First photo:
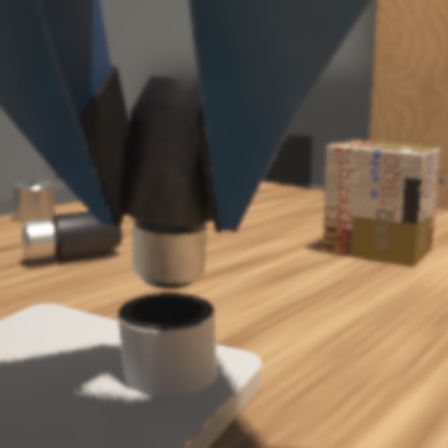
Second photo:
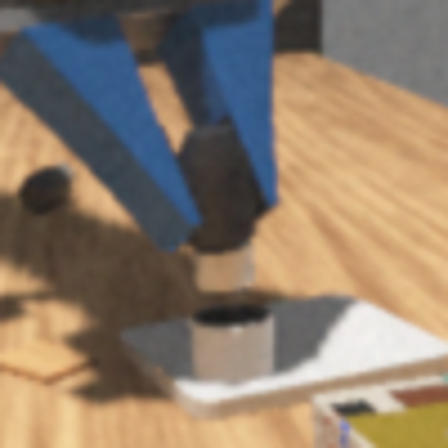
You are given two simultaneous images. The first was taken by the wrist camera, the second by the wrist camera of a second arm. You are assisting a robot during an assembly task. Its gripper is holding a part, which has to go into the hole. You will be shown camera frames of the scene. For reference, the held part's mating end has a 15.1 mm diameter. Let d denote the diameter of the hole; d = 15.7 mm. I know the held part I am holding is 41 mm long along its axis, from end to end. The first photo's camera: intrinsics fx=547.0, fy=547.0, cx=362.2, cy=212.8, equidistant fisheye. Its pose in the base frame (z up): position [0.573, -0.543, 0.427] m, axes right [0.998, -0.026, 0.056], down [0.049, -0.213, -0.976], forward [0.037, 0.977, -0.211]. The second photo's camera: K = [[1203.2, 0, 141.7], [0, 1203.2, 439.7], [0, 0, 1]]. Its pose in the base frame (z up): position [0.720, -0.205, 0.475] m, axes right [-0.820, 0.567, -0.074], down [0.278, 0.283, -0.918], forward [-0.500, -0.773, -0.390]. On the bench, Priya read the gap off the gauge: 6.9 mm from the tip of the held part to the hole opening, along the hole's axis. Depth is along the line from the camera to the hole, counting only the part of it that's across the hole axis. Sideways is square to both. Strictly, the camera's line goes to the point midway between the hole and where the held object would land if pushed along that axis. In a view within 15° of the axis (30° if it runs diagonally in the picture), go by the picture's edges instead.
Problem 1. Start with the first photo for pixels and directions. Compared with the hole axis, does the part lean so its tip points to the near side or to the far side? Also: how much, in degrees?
far side, 2 degrees

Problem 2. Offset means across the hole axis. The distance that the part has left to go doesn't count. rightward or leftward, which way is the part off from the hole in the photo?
rightward

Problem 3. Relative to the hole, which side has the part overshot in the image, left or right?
Right

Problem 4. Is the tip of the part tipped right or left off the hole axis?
left

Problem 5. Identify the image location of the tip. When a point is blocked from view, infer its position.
[168, 279]

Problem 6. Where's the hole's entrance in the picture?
[166, 309]

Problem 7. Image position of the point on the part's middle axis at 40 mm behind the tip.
[181, 80]

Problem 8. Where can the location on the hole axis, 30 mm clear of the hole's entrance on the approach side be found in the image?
[161, 166]

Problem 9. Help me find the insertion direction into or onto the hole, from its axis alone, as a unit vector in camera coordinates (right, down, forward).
[-0.06, 0.98, 0.21]

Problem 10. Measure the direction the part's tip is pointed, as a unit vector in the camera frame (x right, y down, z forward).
[-0.13, 0.97, 0.21]

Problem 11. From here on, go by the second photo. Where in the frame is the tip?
[227, 290]

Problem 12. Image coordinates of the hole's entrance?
[231, 315]

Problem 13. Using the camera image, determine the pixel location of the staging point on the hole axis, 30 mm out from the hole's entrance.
[226, 199]

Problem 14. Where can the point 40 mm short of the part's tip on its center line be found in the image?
[208, 132]

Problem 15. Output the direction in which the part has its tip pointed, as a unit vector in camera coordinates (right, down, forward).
[0.14, 0.90, 0.42]

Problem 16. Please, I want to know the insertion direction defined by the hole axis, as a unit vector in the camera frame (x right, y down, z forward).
[0.07, 0.92, 0.39]

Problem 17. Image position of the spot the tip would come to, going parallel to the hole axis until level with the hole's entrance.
[228, 315]

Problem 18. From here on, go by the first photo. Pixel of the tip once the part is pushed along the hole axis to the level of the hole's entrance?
[169, 310]
